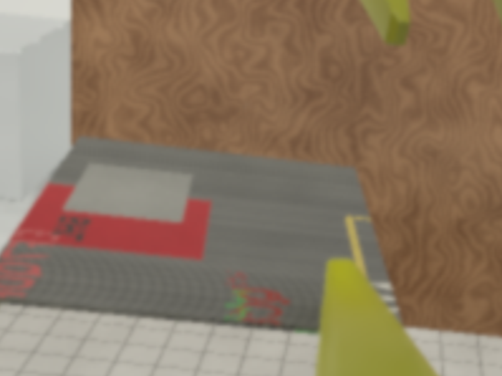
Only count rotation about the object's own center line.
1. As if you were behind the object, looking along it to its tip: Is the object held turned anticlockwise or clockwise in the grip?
Clockwise

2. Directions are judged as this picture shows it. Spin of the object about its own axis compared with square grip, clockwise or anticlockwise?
Clockwise

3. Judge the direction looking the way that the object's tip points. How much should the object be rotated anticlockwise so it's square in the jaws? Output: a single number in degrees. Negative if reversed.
7.5

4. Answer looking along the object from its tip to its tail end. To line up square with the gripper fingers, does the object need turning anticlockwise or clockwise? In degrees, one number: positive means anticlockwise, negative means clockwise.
-7.5
